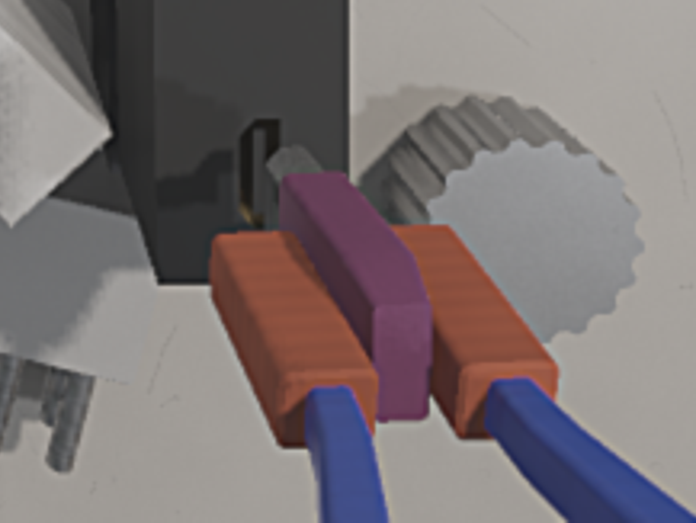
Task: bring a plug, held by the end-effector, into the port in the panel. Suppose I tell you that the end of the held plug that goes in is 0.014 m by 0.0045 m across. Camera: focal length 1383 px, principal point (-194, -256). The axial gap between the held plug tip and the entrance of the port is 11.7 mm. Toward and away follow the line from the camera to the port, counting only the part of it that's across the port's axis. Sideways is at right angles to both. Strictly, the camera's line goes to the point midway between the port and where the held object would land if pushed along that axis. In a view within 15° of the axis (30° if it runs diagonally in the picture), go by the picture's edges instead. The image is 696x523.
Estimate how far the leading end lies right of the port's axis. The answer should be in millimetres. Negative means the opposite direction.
0.8
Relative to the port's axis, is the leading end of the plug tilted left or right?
left
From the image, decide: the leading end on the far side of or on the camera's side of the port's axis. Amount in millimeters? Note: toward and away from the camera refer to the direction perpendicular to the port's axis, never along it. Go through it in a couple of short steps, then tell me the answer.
Leading end at (283, 201), port at (260, 174)
Gap along the axis ≈ 11.7 mm
Pushed straight in, it lands at (260, 160)
Its miss has a component of 12.2 px towards the camera
Scale that way ≈ 7.61 px/mm
Offset = 12.2 / 7.61 = 1.6 mm
Answer: 1.6 mm to the camera's side
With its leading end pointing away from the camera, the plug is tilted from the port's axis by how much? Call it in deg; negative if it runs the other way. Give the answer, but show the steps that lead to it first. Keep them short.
If it were straight, the plug would be seen about 28° from end-on
It's seen about 32° from end-on
Its rear end leans 32 - 28 = 4° away from the camera, so its leading end points towards the camera
Answer: -4
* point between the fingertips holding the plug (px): (329, 261)
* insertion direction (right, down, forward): [0.09, -0.12, 0.99]
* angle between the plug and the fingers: 7 degrees
